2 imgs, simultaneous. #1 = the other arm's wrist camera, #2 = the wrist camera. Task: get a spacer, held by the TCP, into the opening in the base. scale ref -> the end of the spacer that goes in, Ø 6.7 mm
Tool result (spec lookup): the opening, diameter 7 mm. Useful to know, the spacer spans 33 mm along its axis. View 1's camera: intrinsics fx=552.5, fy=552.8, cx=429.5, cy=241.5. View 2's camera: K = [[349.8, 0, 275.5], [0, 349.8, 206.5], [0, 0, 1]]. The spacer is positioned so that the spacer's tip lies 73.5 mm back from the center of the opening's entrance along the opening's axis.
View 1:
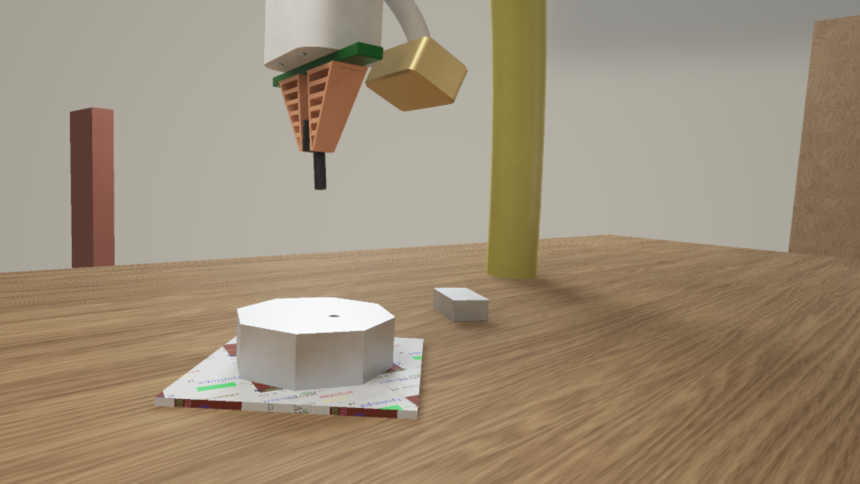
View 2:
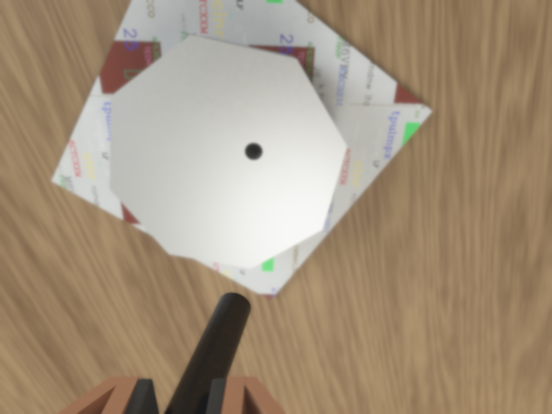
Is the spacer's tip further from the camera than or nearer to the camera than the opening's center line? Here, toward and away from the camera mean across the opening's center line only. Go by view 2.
further
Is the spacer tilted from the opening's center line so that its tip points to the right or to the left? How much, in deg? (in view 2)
right, 10 degrees
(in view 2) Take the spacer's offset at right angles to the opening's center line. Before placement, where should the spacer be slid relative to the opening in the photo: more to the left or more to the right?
It should be slid more to the left.
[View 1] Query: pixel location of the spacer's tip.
[320, 189]
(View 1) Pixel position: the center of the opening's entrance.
[334, 316]
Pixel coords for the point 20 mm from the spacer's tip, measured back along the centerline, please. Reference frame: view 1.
[319, 153]
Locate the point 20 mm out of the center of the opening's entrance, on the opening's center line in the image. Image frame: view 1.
[335, 282]
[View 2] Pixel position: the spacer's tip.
[234, 305]
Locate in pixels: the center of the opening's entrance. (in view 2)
[253, 151]
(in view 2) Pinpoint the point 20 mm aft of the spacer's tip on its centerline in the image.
[197, 395]
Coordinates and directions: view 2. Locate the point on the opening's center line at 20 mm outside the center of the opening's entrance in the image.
[250, 168]
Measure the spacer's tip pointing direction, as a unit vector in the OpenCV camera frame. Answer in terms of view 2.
[0.17, -0.41, 0.89]
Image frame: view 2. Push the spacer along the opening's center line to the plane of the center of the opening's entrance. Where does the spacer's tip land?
[254, 178]
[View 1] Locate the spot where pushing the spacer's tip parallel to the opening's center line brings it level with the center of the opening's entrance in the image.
[316, 317]
